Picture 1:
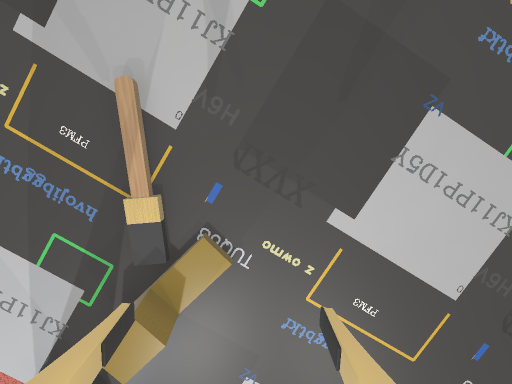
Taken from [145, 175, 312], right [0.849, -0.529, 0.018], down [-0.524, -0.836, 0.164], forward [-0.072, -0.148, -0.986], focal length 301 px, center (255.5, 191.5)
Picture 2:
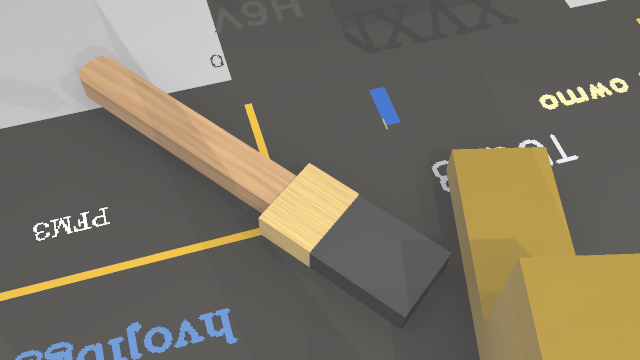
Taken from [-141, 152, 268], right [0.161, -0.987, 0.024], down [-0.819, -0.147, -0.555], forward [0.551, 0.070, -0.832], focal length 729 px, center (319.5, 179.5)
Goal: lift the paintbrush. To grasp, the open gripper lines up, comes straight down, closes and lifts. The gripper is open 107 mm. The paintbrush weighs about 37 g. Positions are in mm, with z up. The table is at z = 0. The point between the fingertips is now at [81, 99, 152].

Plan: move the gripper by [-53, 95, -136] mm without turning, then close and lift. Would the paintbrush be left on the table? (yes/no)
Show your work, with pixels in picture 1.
Open fingertips: [86, 187] and [195, 190]
Their height above the table: 15 mm
Way in: clear.
Between the pads: nothing. They close 3 mm short of it.
Answer: yes
